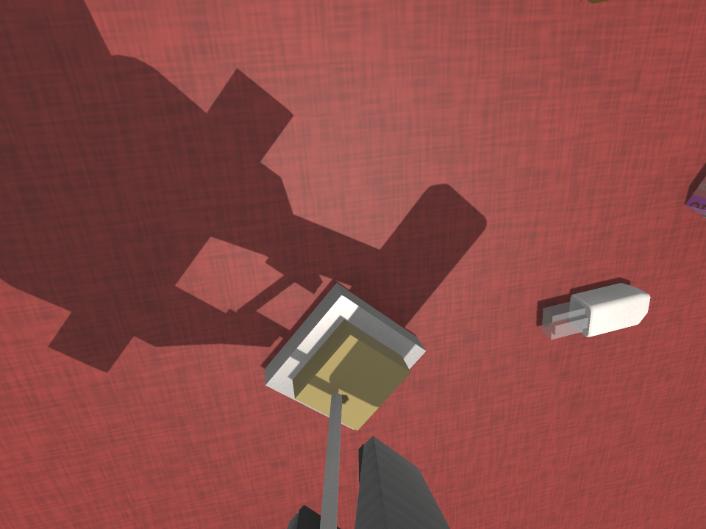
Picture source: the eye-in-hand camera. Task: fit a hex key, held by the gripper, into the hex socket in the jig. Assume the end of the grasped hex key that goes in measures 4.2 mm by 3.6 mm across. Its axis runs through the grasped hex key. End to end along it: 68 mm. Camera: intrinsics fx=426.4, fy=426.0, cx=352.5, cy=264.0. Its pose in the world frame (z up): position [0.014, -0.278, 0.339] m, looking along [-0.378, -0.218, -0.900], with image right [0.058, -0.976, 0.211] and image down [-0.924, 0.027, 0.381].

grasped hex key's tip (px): (336, 397)
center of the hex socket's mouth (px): (342, 399)
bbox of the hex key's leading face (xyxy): [331, 392, 342, 402]
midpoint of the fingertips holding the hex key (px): (353, 491)
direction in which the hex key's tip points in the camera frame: [0.00, -0.26, 0.96]
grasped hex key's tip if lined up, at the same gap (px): (344, 405)
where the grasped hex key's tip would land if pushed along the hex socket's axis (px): (335, 392)
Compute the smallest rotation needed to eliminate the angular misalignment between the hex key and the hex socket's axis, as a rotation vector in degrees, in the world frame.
[13, -7, 0]
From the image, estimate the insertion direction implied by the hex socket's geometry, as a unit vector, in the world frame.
[0.00, 0.00, -1.00]
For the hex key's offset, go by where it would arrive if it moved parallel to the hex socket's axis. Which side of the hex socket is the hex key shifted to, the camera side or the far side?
The camera side, 4.3 mm.
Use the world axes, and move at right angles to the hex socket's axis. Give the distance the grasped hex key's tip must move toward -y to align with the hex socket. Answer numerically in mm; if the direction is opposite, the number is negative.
2.8
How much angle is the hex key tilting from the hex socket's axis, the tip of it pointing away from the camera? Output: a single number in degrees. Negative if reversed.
10
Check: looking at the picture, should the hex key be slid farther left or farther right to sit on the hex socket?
Farther right
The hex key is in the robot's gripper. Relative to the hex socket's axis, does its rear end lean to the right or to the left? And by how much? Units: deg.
left, 10 degrees
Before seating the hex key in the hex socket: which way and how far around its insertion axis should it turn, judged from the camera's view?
counterclockwise 17°
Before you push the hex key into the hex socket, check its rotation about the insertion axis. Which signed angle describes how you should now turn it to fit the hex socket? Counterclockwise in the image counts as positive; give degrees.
+17°
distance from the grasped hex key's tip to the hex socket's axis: 4.7 mm
